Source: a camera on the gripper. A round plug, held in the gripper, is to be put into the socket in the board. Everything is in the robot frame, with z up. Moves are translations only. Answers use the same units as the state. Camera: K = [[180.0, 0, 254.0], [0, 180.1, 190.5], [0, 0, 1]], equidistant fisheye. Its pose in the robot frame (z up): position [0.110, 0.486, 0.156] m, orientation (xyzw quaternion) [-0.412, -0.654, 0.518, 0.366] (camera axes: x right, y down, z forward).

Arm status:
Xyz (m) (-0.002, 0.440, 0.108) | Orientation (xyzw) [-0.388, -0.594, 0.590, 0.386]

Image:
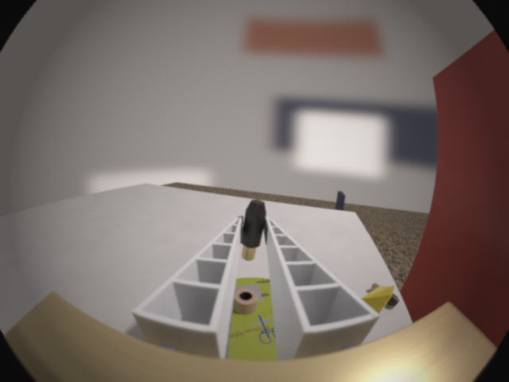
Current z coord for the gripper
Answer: 0.108 m
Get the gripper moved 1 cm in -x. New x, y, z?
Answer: (-0.012, 0.440, 0.108)
